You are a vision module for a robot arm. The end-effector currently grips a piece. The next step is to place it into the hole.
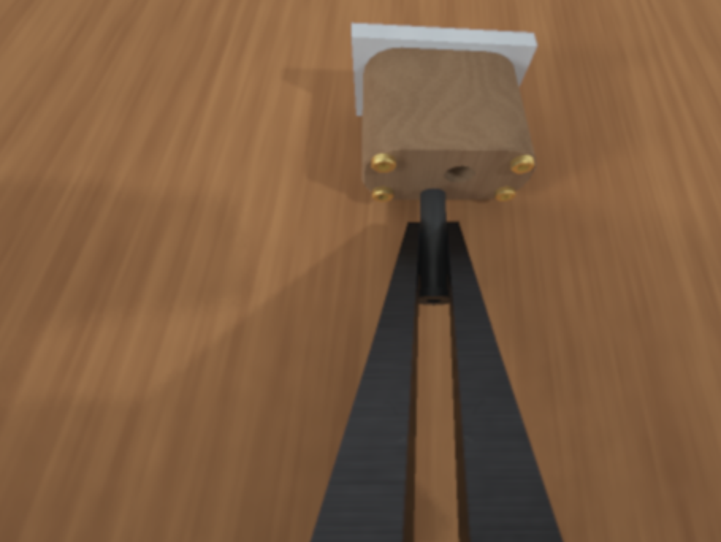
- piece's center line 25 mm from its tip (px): [433, 282]
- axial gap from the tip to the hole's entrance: 1.8 mm
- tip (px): [433, 194]
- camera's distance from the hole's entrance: 10.6 cm
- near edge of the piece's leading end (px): [431, 188]
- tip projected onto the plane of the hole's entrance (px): [432, 188]
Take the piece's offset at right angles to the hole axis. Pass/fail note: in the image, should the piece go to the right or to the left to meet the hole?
To the right
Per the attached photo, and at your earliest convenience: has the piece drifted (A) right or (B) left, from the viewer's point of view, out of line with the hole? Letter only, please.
B
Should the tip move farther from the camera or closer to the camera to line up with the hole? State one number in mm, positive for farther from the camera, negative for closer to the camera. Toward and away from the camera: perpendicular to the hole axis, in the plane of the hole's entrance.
-6.2
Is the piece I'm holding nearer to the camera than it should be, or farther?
It's farther than it should be.
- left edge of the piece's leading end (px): [420, 195]
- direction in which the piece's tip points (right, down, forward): [0.00, -0.89, 0.46]
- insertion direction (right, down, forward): [-0.07, -0.88, 0.47]
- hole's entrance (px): [459, 174]
